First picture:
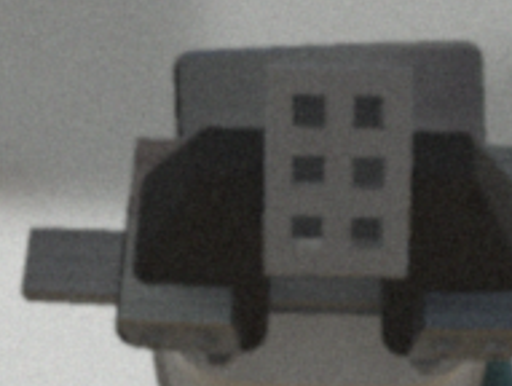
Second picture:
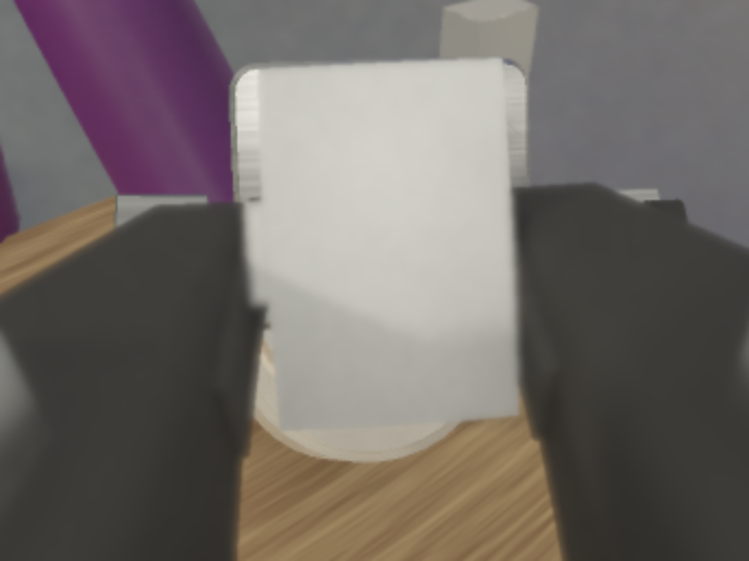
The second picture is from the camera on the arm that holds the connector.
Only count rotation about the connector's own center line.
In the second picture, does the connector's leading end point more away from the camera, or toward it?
Away
